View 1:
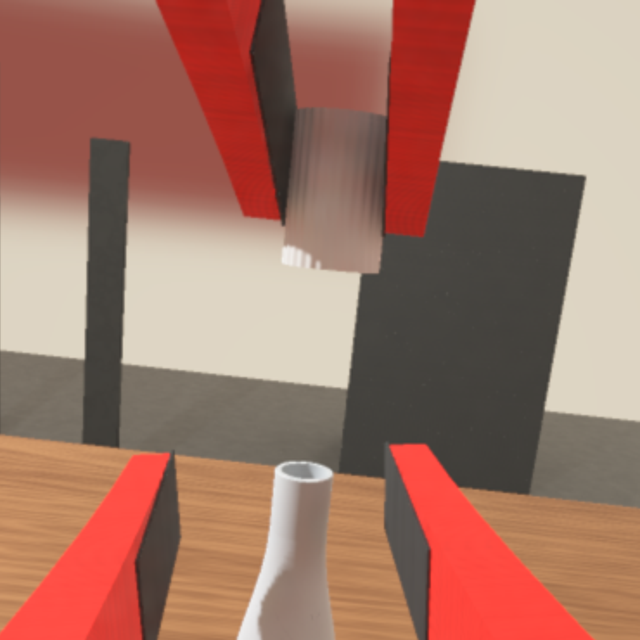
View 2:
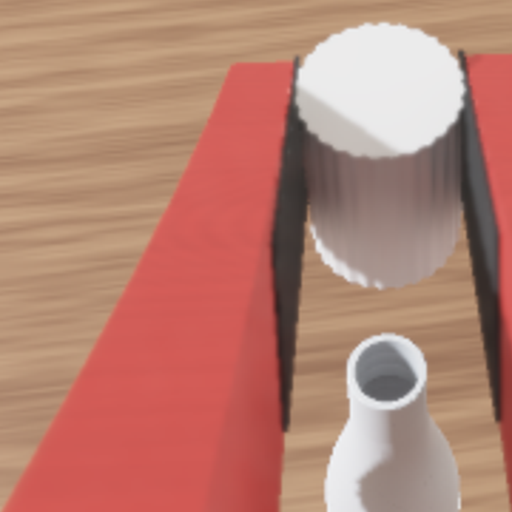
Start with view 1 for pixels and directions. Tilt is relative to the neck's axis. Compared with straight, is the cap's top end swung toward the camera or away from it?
The top end is swung away from the camera.

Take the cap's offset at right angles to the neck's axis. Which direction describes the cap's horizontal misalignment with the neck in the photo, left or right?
Right

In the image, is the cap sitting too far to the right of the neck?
Yes

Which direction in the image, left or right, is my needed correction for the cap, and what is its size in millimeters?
Left, 0.9 mm

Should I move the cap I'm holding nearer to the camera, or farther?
I should move it nearer.
